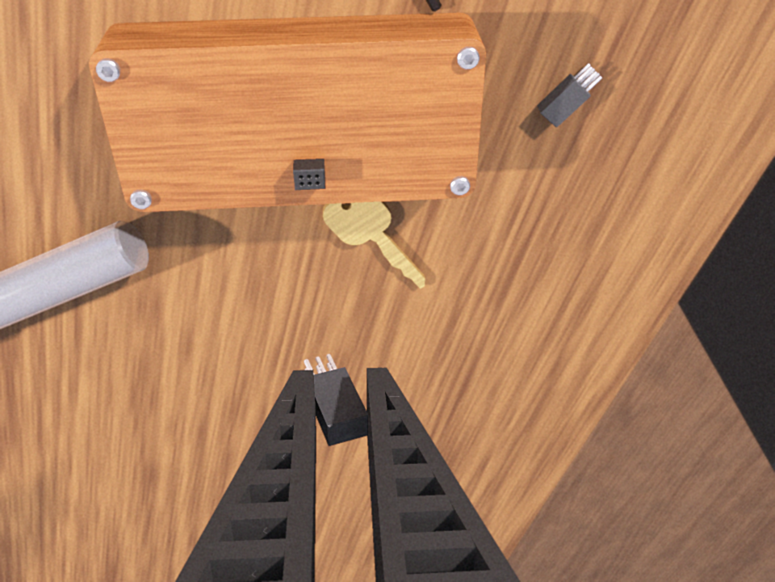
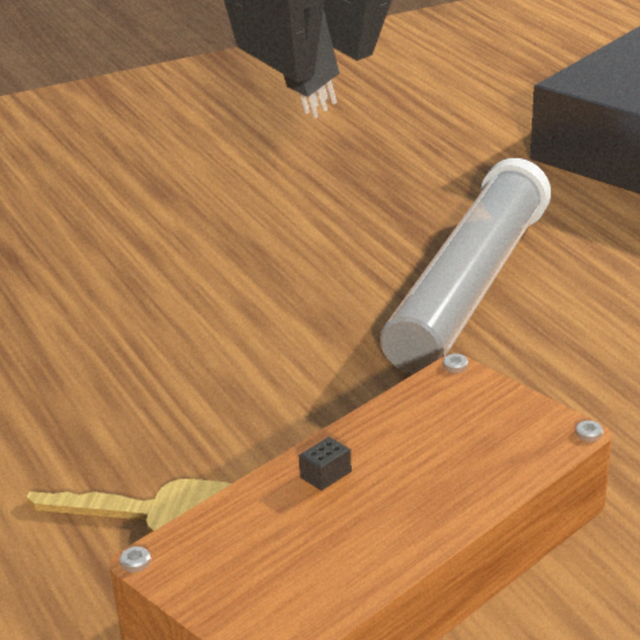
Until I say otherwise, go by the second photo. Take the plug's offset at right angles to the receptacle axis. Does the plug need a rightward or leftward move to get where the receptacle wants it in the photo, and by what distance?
Leftward, 2.2 mm
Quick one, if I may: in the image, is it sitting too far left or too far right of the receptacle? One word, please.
right
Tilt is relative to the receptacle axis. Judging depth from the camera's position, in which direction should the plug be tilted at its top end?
Away from the camera's position
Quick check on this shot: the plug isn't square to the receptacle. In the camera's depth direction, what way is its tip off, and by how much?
Away from the camera, 13°
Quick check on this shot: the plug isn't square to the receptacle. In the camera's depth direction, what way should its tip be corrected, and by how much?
Toward the camera, 13°
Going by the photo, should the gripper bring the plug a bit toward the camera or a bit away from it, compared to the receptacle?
A bit away from the camera, 7.2 mm.
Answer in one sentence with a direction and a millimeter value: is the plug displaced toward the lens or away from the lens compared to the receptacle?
It is displaced 7.2 mm toward the lens.
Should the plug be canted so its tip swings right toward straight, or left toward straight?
Left
